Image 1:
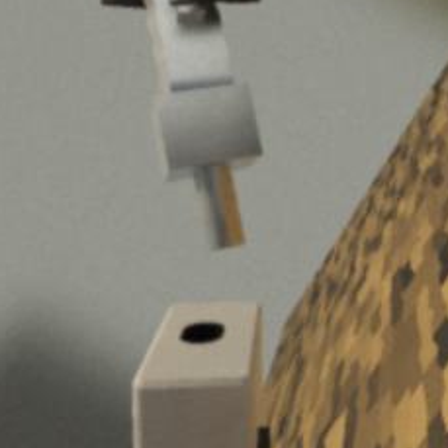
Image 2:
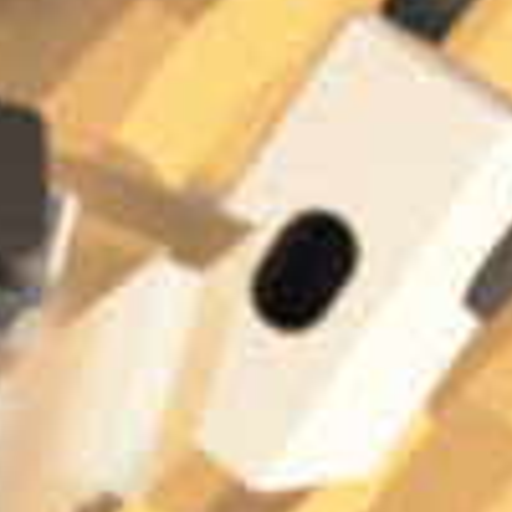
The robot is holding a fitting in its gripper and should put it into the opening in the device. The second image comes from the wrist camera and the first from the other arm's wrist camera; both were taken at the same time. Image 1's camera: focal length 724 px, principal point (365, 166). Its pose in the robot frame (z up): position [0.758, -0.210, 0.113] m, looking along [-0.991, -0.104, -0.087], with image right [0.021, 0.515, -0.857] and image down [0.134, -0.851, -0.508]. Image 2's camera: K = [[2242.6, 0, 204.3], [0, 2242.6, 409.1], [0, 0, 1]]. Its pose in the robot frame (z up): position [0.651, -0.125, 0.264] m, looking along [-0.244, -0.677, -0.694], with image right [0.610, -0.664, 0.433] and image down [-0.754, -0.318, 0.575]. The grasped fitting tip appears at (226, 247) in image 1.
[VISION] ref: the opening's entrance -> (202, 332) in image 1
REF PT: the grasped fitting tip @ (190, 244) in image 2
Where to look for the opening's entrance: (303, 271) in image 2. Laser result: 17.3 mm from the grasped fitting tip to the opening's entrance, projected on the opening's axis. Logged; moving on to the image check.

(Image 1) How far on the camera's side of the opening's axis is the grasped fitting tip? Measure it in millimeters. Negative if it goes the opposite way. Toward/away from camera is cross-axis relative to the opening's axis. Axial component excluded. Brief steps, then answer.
Image 1: tip at (226, 247), opening at (202, 332)
Image 2: tip at (190, 244), opening at (303, 271)
Let g be the gap along the axis, d the offset away from image 1's camera, and s the offset to the right in image 1
s ≈ 5.1 mm
In image 1 it looks 16.6 mm out along the axis: 0.94 g + 0.35 d - 0.01 s = 16.6
In image 2 it looks -1.0 mm across the axis (down is positive): 0.93 d - 0.37 s = -1.0
Solving: g = 17.4 mm, d = 1.0 mm
So: -1.0
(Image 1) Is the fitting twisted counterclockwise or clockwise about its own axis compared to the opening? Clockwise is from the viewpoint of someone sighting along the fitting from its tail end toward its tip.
counterclockwise
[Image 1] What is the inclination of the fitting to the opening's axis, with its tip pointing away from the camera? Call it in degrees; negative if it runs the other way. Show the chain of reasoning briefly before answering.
If it were straight, the fitting would be seen about 76° from end-on
It's seen about 91° from end-on
Its tail end leans 91 - 76 = 15° away from the camera, so its tip points towards the camera
So: -15
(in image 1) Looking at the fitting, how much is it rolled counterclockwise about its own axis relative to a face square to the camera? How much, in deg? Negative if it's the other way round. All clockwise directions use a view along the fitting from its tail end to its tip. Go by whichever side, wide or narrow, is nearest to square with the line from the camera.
7
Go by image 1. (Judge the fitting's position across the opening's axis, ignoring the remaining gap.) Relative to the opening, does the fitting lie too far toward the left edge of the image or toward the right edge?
It lies too far toward the right edge.
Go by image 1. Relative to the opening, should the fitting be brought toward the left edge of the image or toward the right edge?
It should be brought toward the left edge.
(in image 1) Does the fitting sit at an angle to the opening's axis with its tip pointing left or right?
right
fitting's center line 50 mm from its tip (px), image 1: (181, 14)
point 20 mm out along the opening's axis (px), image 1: (201, 237)
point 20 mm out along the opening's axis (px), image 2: (231, 261)
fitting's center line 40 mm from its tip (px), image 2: (15, 383)
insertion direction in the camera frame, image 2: [0.36, -0.01, 0.93]
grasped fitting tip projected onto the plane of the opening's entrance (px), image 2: (255, 254)
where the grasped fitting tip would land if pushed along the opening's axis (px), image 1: (227, 329)
